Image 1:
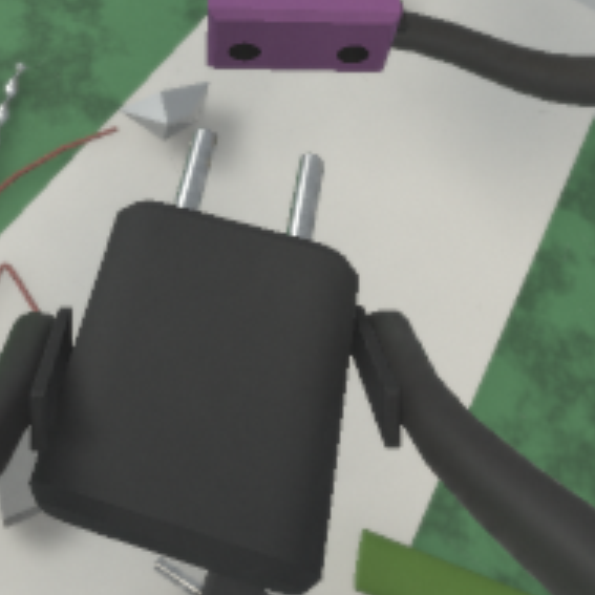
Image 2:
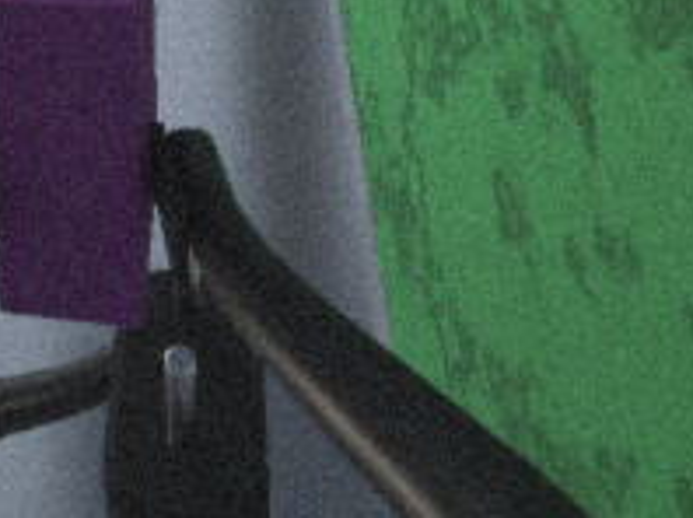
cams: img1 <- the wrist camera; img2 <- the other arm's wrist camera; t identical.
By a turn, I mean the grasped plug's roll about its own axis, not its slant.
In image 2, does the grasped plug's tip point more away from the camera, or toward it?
toward
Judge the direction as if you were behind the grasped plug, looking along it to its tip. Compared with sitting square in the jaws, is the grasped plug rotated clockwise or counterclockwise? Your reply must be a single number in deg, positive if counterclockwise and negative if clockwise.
0
